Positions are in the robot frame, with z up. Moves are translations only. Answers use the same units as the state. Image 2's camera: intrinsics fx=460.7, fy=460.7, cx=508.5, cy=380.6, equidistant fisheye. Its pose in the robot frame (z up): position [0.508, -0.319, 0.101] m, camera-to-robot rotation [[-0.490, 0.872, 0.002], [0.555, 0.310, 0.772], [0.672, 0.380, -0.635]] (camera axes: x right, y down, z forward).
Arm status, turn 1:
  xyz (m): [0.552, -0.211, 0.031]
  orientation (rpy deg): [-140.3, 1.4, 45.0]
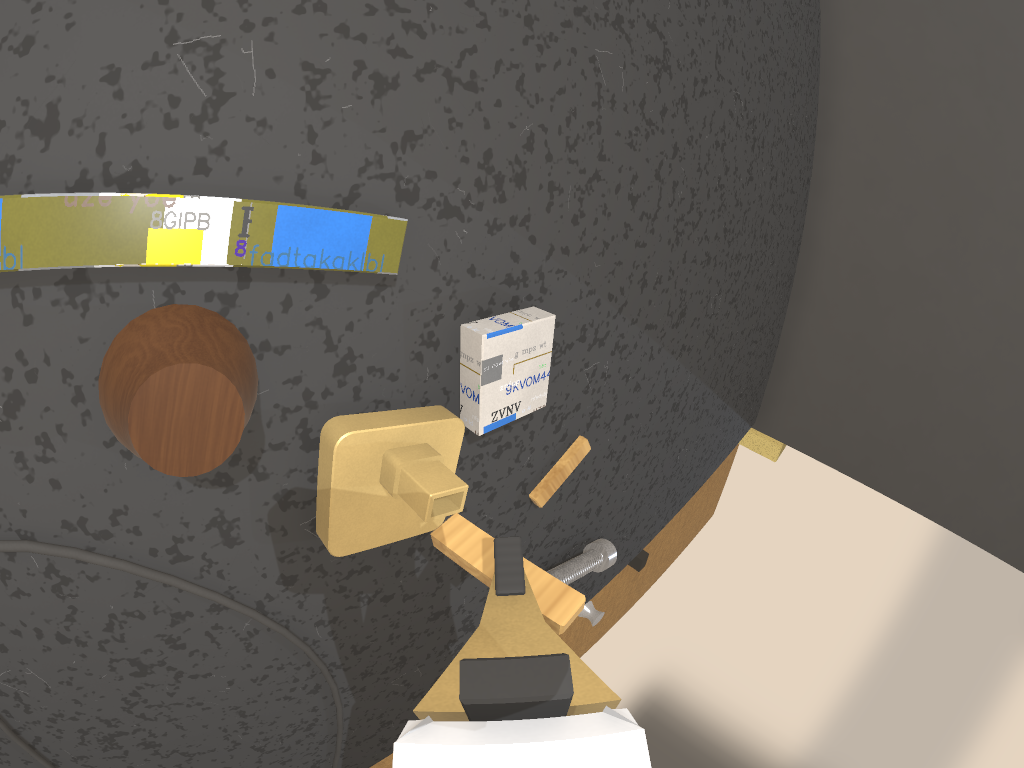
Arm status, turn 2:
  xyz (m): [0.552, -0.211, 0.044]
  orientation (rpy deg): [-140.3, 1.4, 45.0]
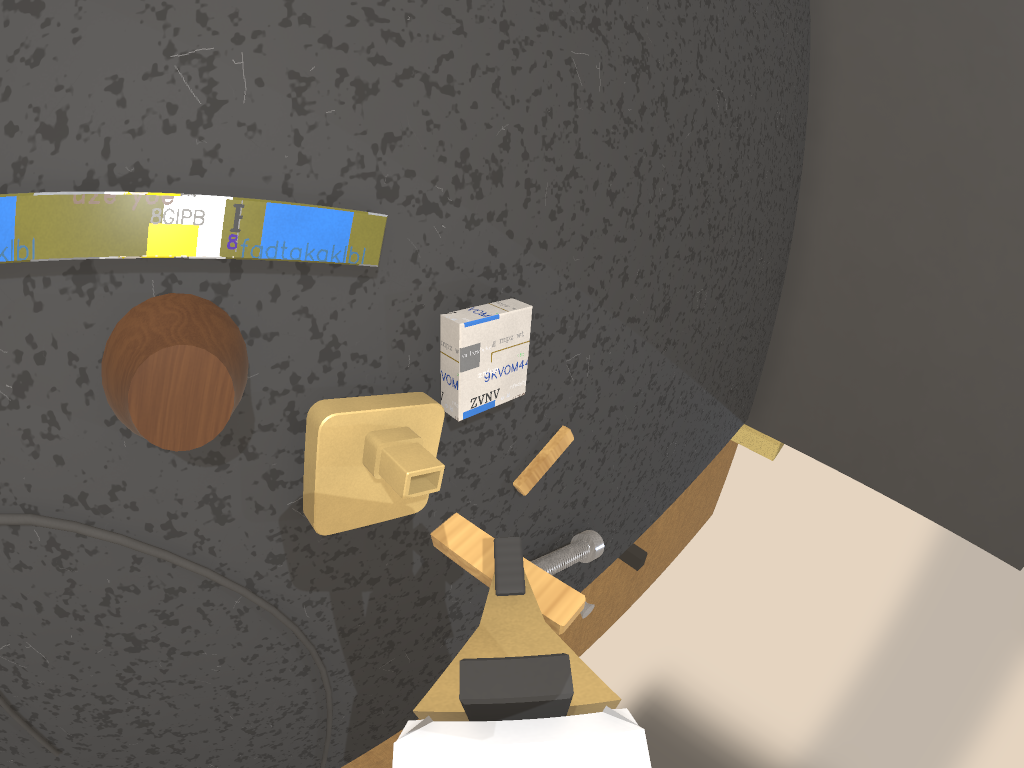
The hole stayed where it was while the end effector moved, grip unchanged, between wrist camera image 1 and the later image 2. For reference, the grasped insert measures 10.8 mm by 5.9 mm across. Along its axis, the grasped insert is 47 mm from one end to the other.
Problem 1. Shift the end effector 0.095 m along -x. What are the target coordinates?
[0.457, -0.211, 0.044]

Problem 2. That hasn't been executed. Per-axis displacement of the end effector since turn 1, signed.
[0.000, 0.000, 0.013]
